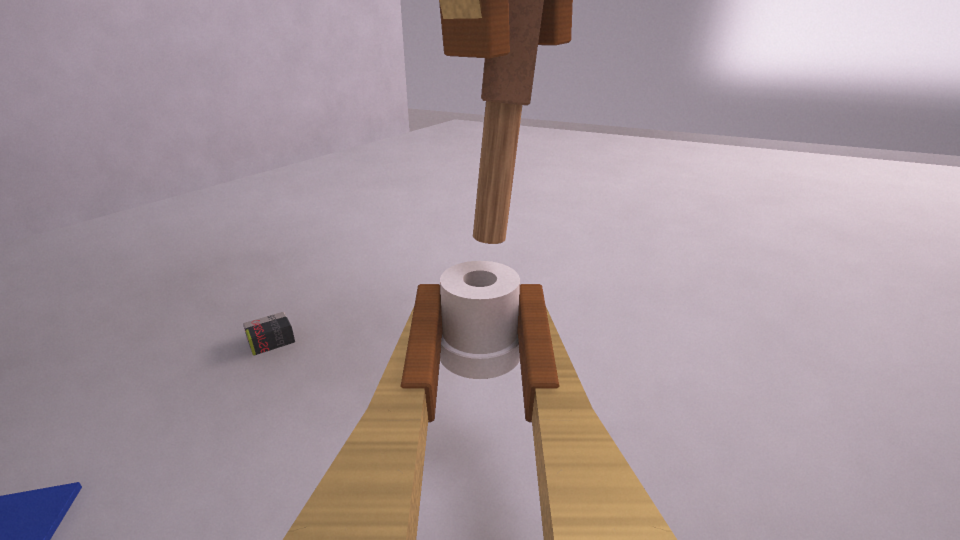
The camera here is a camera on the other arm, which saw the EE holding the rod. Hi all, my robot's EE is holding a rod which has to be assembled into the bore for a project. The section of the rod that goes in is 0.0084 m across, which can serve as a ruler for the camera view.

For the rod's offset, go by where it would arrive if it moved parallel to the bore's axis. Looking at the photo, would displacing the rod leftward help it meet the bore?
Yes
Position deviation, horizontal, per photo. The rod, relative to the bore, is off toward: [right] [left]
Right
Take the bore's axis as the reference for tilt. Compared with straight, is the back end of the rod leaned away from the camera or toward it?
Away from the camera
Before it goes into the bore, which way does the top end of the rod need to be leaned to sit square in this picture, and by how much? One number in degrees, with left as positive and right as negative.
6°
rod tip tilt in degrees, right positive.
-6
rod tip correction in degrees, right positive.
6
